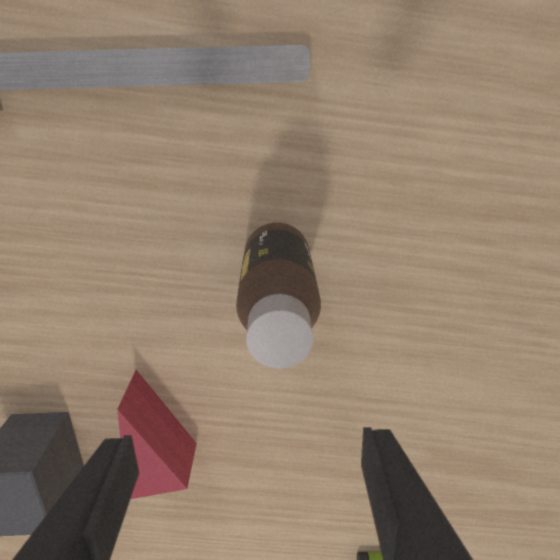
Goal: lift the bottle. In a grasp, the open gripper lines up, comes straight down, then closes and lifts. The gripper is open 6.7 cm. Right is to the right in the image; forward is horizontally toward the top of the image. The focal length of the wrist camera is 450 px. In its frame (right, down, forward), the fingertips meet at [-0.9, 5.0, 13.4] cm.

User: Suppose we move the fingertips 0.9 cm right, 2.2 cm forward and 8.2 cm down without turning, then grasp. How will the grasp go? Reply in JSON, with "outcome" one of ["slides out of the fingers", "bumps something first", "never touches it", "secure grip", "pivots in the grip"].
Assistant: {"outcome": "slides out of the fingers"}
